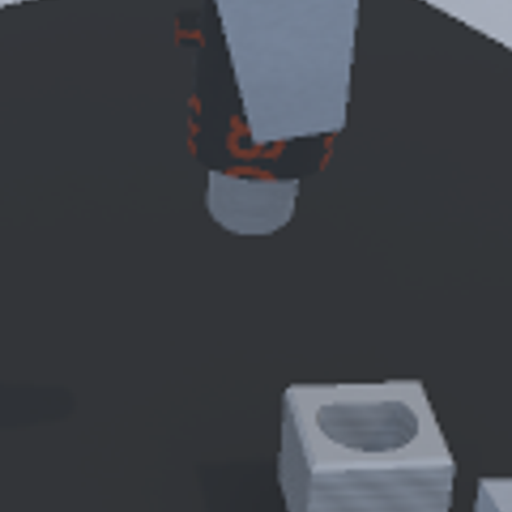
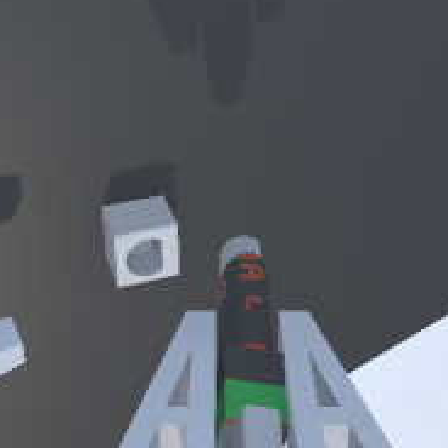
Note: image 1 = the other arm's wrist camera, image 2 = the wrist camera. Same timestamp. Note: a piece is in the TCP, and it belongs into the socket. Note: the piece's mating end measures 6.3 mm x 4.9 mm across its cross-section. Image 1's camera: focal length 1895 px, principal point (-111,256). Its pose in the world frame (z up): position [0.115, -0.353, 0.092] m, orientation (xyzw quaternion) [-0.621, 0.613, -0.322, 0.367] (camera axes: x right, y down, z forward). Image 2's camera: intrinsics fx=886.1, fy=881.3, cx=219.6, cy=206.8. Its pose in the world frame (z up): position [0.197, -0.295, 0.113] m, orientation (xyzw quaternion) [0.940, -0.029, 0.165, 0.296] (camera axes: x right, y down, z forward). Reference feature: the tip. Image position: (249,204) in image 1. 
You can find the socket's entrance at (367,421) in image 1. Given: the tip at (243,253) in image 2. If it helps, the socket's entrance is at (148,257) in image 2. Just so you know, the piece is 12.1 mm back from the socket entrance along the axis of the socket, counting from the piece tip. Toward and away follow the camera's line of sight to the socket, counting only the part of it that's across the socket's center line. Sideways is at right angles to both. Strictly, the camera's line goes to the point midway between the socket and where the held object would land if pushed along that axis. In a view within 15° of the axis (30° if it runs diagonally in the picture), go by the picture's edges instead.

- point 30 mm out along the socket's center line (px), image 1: (406,40)
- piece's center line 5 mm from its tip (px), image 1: (256,158)
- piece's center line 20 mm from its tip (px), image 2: (246,353)
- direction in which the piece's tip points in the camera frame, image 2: [0.00, -0.58, 0.82]
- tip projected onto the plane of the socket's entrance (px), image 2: (215,206)
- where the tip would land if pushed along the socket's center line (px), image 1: (242,340)
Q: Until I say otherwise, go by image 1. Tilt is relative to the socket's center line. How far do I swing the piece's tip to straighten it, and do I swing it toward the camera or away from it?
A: 19°, toward the camera
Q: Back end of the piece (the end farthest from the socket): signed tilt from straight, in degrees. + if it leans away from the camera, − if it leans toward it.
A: -19°
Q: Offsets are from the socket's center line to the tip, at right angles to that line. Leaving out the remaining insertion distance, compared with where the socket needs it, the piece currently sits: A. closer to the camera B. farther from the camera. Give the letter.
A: B
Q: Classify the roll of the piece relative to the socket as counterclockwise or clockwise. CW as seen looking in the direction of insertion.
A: clockwise
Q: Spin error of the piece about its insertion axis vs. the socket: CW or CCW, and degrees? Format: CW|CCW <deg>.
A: CW 11
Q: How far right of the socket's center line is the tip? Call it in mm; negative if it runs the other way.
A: -9.5
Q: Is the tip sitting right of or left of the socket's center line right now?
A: left
